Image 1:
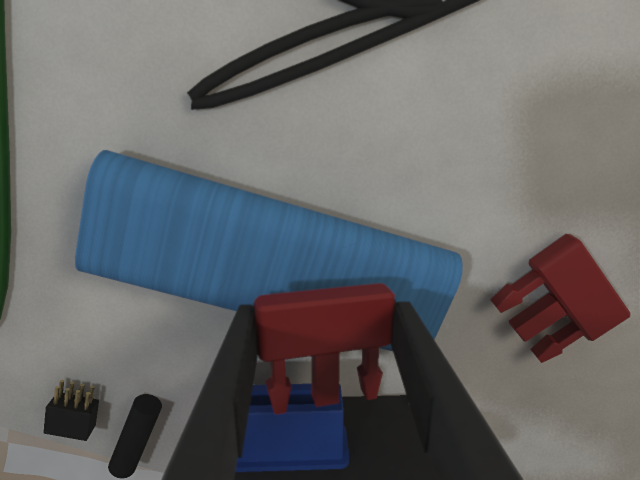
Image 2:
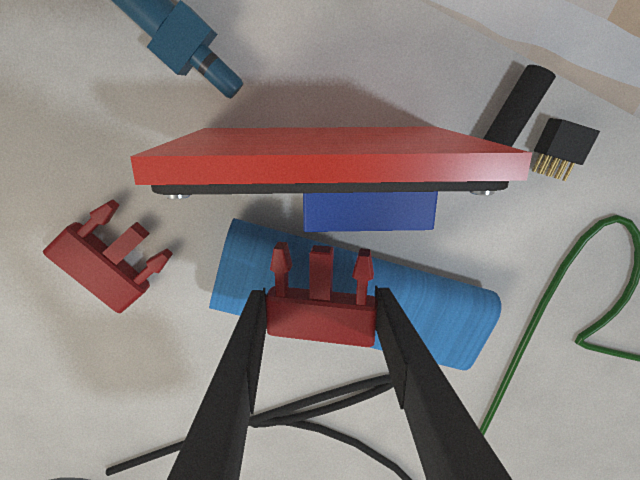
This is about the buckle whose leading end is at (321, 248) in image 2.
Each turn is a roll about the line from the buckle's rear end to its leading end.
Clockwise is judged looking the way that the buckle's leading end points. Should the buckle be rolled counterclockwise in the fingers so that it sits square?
No

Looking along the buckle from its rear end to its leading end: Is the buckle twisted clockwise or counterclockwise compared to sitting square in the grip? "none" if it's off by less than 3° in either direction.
Counterclockwise
